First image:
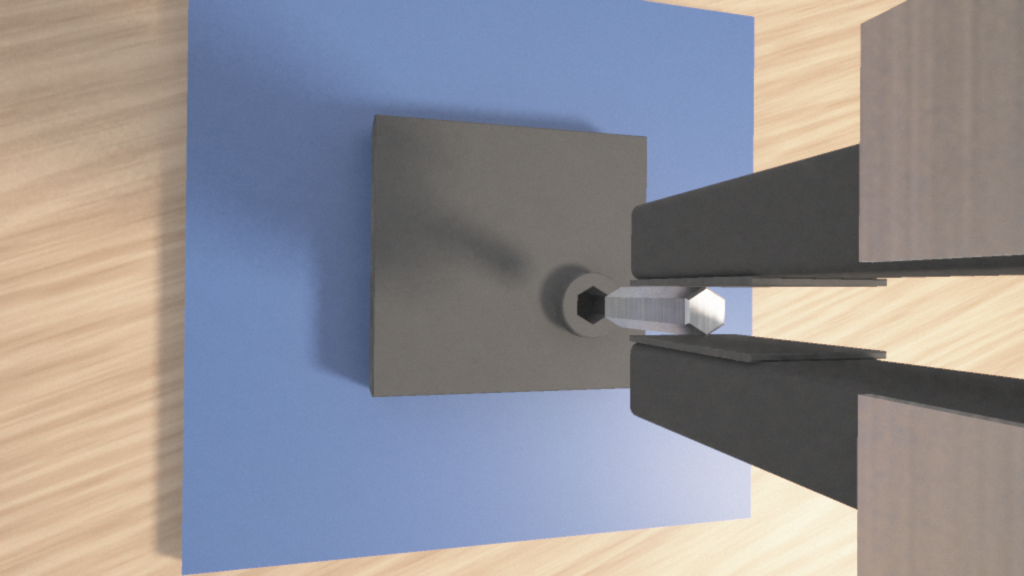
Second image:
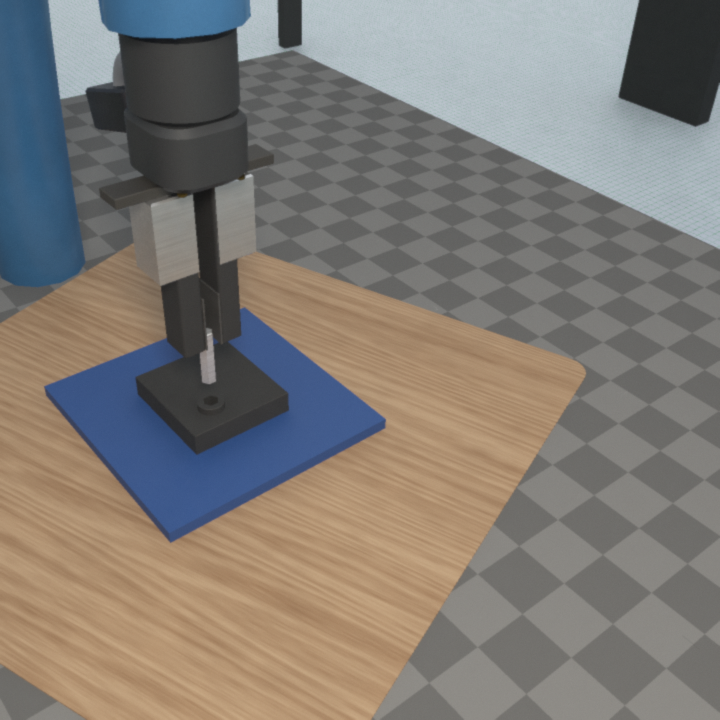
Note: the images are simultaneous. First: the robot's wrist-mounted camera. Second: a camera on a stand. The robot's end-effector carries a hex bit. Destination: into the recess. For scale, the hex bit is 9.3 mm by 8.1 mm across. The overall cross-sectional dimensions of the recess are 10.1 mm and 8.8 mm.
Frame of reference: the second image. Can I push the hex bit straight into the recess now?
Yes. It's lined up and straight, so push it straight in.
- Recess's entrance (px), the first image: (593, 305)
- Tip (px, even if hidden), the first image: (620, 307)
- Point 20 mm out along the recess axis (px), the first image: (627, 307)
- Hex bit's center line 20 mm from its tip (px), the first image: (662, 309)
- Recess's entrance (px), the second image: (210, 400)
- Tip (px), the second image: (209, 380)
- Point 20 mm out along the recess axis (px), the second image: (208, 374)
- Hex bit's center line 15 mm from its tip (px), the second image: (207, 360)
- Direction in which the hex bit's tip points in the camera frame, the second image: [-0.04, 0.80, 0.60]
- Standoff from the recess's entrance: 16 mm
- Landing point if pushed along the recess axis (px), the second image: (210, 400)
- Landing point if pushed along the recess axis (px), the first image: (593, 305)
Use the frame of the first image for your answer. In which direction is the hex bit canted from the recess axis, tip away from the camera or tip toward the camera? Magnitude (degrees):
0.2° away
